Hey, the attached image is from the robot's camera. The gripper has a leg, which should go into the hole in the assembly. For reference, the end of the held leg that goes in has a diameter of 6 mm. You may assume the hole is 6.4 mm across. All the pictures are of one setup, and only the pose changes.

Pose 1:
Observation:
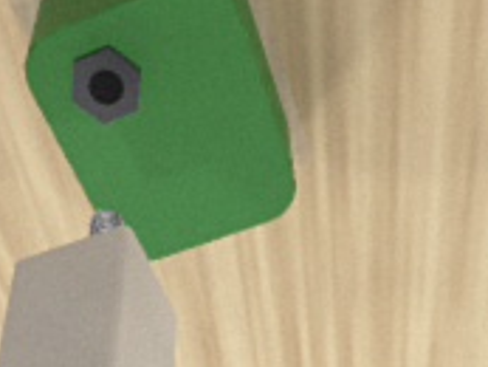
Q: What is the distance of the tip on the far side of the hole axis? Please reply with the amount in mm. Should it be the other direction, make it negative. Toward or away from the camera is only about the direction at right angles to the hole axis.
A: 11

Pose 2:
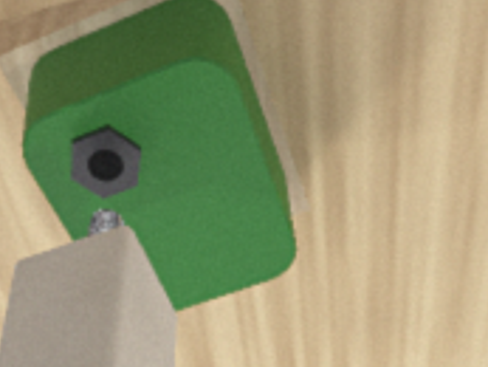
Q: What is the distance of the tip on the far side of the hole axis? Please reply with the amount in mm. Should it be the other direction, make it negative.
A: 3

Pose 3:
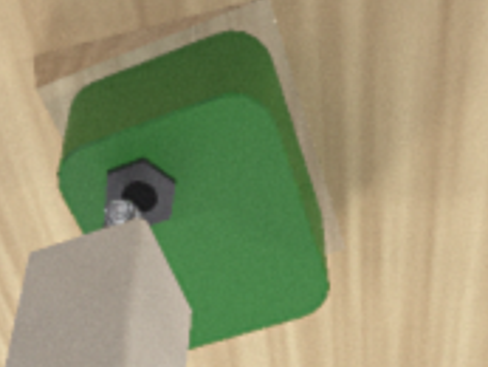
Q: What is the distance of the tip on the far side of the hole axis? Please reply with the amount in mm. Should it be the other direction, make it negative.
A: -1

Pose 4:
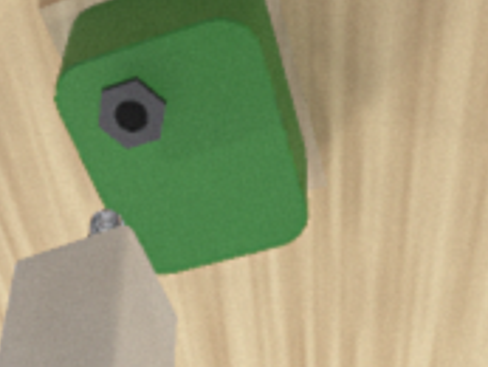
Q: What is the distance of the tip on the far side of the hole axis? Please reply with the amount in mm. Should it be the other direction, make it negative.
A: 4

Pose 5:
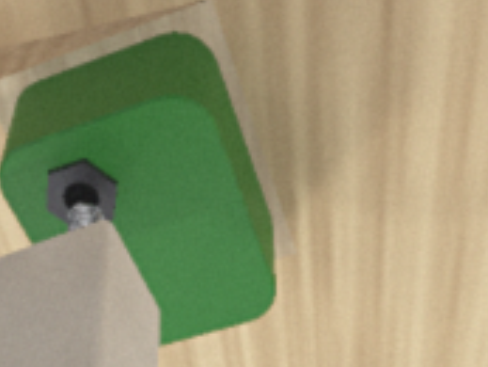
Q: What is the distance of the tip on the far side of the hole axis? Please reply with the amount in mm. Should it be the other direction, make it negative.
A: 0

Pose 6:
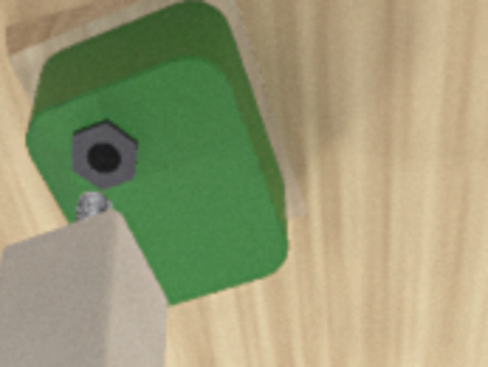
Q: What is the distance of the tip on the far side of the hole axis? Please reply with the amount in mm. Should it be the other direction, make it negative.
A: -3

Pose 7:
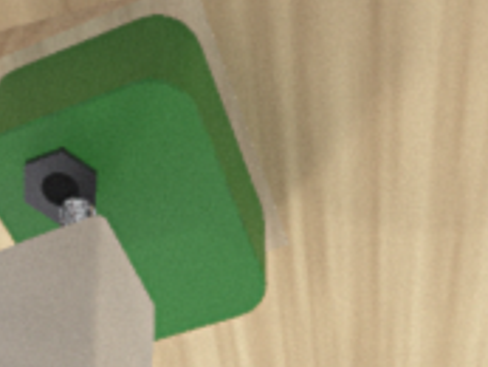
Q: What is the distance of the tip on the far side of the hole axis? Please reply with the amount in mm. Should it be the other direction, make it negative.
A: 3

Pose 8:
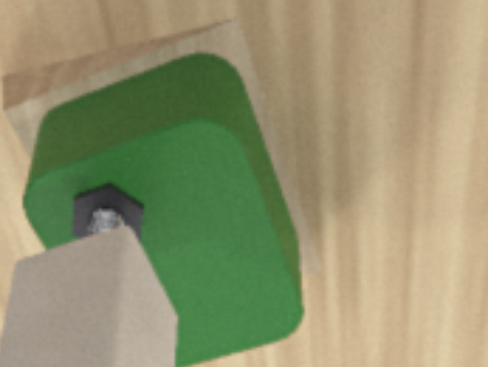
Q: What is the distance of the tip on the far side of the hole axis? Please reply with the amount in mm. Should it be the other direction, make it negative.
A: 0
